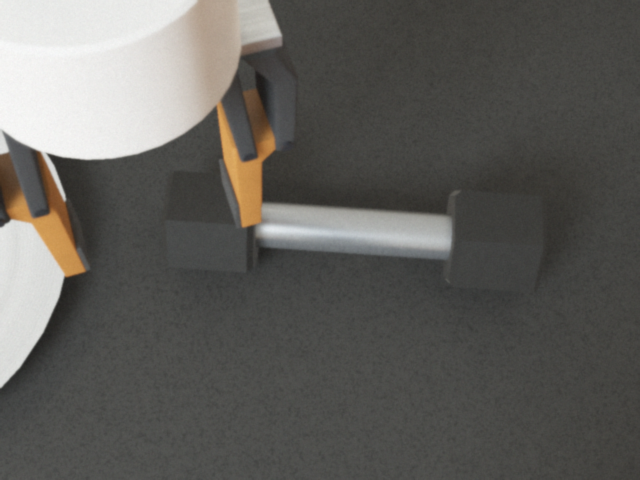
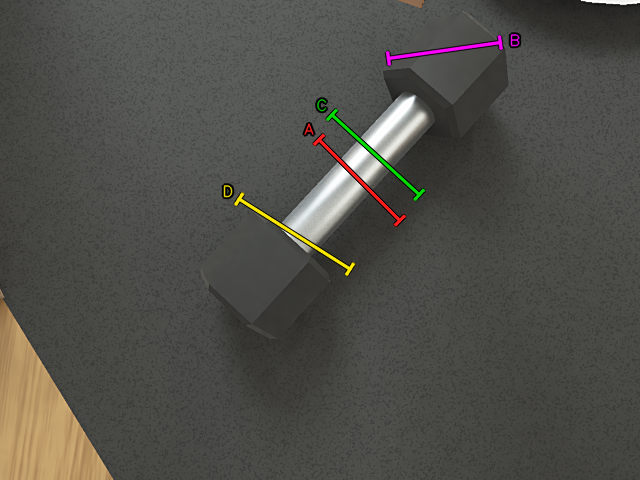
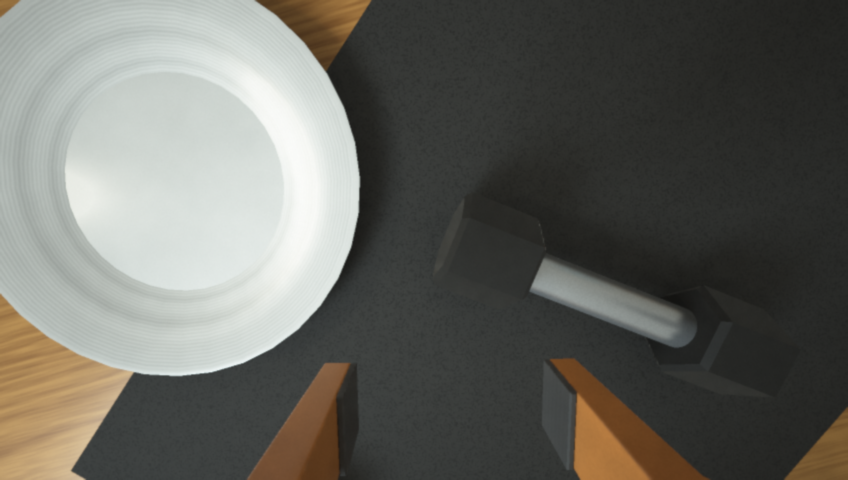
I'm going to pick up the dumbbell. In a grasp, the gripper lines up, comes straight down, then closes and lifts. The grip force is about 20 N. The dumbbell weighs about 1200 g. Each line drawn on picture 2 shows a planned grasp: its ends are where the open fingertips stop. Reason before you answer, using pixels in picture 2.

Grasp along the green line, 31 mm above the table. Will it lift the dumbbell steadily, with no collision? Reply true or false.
Open fingertips: [331, 114] and [419, 194]
Way in: clear.
The fingers overlap it by 5 mm from their tips.
They meet a corner or a slope.
That's too steep for friction to hold.
Answer: false
